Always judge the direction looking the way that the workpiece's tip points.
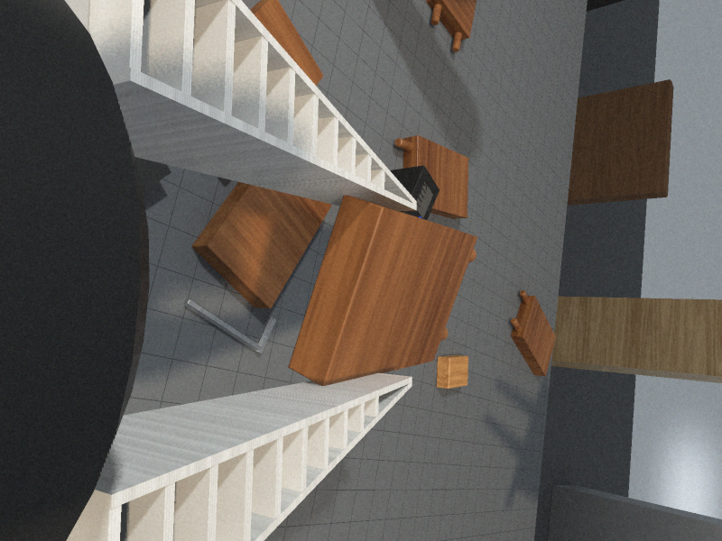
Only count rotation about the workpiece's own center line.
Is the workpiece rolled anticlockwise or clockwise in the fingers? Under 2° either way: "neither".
clockwise
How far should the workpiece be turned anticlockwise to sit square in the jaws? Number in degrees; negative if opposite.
+19
